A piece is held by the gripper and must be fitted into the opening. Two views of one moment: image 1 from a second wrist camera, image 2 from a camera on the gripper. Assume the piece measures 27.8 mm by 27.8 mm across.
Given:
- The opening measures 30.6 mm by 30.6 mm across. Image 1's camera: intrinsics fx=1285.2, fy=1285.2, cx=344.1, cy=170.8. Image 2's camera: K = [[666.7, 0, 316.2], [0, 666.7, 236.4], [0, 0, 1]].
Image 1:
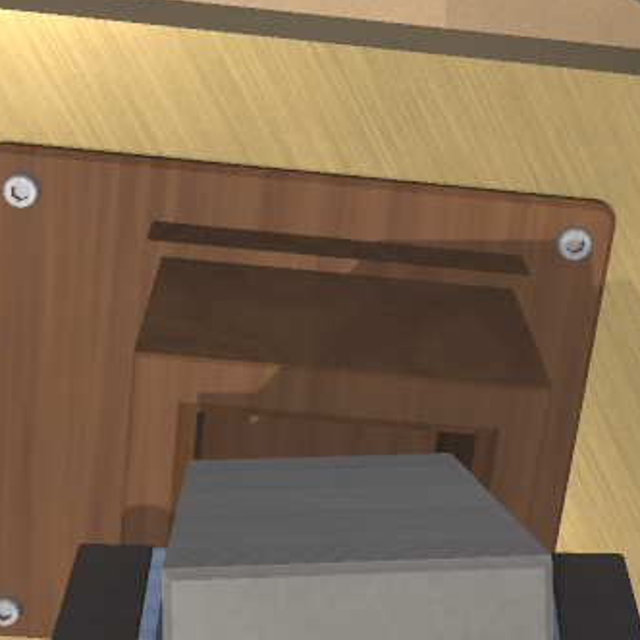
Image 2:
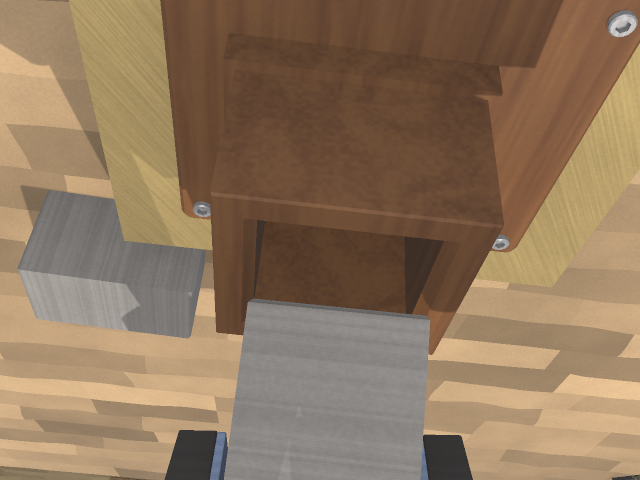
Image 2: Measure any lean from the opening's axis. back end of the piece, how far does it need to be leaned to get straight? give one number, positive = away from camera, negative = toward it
-21°

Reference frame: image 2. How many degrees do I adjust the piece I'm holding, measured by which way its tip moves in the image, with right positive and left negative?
-3°

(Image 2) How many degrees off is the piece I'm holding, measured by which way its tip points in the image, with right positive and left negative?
3°

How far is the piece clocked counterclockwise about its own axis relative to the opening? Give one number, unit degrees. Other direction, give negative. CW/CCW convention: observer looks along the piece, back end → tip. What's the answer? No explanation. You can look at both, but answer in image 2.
6

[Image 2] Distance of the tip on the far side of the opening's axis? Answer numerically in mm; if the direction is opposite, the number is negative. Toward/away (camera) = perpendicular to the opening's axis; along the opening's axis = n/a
0.2
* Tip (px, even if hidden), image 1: (321, 588)
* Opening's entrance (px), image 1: (323, 554)
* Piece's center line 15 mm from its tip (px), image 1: (331, 630)
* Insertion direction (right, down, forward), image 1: [-0.03, -0.30, 0.95]
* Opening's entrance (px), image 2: (339, 288)
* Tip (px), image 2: (339, 320)
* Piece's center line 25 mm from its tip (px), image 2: (324, 472)
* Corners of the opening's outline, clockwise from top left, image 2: (255, 227), (446, 248), (406, 336), (251, 320)
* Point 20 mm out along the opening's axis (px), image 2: (333, 394)
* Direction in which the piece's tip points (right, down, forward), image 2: [0.11, -0.96, 0.27]
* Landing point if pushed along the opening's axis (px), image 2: (340, 288)
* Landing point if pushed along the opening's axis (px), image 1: (321, 553)

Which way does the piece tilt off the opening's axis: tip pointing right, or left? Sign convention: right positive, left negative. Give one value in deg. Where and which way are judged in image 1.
-3

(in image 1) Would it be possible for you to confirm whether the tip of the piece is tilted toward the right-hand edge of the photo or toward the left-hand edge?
It is tilted toward the left-hand edge.
